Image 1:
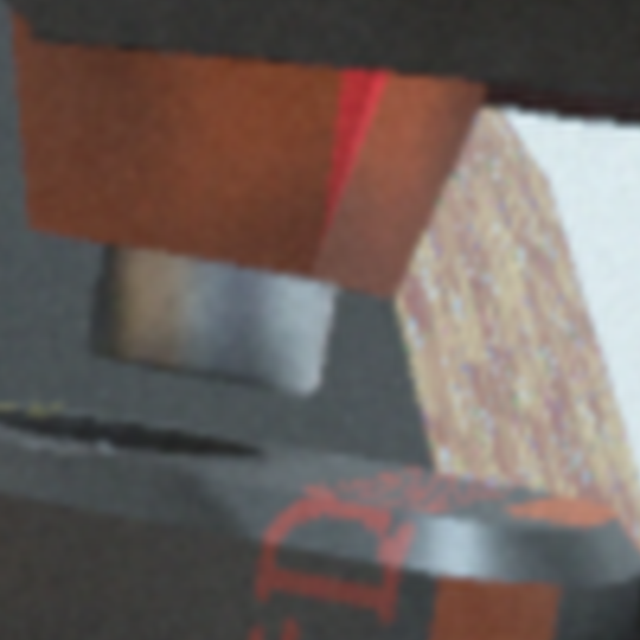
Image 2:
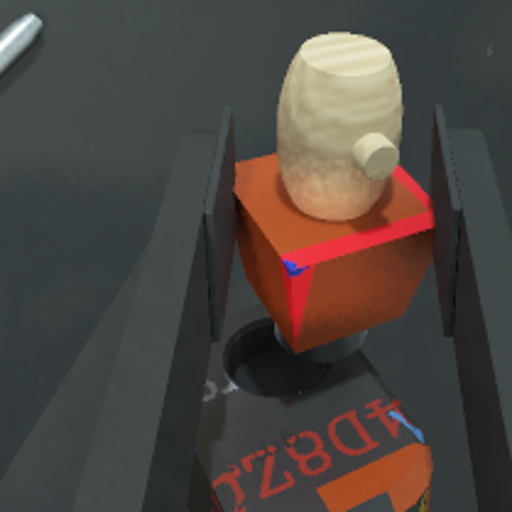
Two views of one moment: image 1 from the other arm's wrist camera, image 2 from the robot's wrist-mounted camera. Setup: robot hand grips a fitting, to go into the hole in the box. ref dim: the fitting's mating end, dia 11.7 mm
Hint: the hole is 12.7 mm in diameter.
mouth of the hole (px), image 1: [122, 433]
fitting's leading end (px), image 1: [199, 374]
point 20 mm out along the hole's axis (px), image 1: [182, 15]
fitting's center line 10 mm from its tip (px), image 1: [236, 174]
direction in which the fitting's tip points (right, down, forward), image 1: [-0.18, 0.98, 0.02]
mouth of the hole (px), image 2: [278, 354]
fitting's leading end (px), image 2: [320, 330]
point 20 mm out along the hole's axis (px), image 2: [279, 226]
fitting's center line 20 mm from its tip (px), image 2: [332, 200]
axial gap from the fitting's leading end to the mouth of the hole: 3.1 mm
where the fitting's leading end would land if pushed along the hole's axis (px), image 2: [319, 349]
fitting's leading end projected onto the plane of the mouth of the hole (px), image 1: [190, 435]
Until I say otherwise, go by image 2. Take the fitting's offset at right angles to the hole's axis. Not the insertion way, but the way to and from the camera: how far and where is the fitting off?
0.8 mm too far from the camera
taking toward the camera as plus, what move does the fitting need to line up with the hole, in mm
+0.8 mm
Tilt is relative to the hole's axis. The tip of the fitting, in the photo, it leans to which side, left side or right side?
left
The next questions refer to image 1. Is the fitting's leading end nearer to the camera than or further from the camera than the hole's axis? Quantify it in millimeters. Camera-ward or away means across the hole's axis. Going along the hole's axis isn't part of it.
4.1 mm further
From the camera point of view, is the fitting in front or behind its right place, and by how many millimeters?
Behind, 4.1 mm
